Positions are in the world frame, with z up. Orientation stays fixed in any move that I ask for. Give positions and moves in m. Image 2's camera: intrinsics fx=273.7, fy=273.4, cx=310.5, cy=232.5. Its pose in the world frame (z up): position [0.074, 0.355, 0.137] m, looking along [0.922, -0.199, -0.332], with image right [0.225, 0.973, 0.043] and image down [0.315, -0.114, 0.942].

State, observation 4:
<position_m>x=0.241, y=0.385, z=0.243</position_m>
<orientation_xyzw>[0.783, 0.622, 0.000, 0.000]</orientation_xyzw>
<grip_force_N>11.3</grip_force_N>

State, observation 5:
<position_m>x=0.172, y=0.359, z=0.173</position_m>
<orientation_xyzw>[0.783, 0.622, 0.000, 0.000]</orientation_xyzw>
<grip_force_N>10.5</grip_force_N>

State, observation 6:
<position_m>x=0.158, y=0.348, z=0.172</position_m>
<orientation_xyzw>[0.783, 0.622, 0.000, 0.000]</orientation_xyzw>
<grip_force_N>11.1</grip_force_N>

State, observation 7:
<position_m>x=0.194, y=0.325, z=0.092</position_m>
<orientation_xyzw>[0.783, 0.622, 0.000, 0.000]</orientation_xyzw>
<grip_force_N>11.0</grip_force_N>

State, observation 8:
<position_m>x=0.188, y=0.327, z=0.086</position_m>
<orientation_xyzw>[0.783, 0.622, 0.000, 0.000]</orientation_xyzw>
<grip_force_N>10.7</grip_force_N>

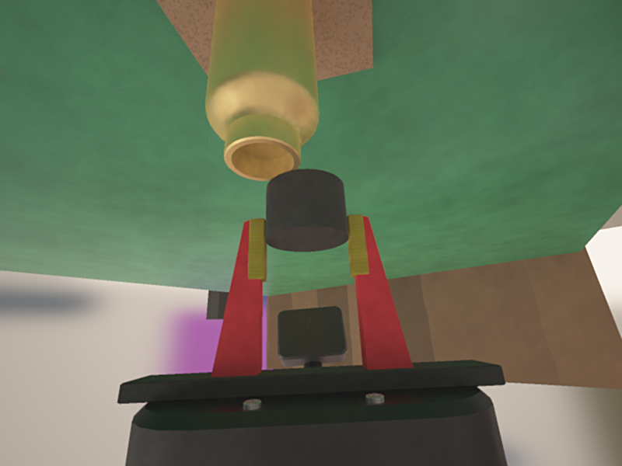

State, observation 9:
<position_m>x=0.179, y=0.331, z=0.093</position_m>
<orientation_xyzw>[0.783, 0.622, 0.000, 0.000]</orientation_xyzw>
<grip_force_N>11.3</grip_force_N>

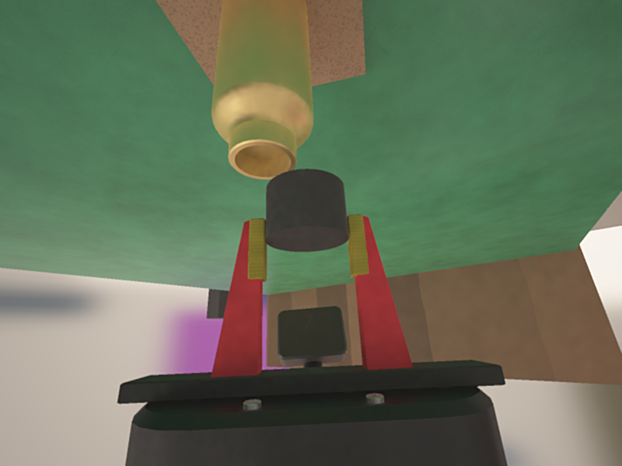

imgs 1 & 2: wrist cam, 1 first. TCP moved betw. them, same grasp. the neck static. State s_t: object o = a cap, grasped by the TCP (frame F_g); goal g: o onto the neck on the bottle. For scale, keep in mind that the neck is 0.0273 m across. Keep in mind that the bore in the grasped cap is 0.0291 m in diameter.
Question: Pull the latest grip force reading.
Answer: 11.3 N
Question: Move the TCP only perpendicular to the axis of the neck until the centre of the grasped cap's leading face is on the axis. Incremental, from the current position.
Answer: x=-0.015, y=-0.014, z=0.000
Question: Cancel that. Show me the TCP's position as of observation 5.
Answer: x=0.172, y=0.359, z=0.173
